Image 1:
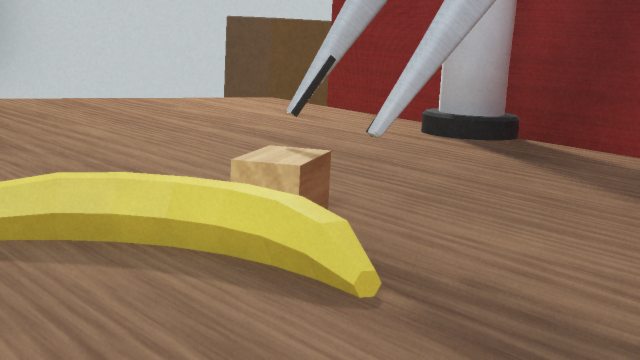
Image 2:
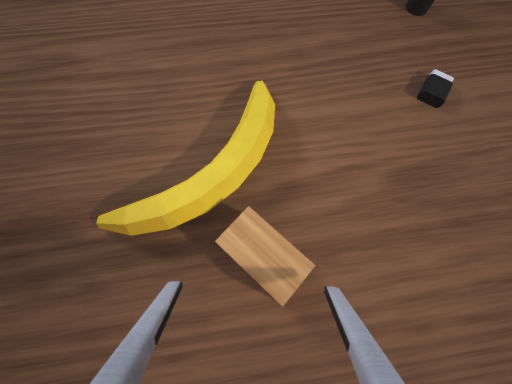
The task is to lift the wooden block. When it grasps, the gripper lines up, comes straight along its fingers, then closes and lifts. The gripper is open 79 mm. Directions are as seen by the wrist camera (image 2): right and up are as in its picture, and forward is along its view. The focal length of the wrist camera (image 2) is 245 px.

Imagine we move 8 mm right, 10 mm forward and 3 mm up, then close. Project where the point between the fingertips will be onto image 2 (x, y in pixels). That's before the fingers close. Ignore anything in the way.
(267, 274)

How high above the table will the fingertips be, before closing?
39 mm

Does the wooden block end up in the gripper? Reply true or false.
false

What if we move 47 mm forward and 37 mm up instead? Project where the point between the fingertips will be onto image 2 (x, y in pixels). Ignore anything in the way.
(254, 212)

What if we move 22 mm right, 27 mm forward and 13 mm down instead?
(287, 290)

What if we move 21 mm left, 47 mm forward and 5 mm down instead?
(225, 268)

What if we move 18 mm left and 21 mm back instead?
(214, 303)
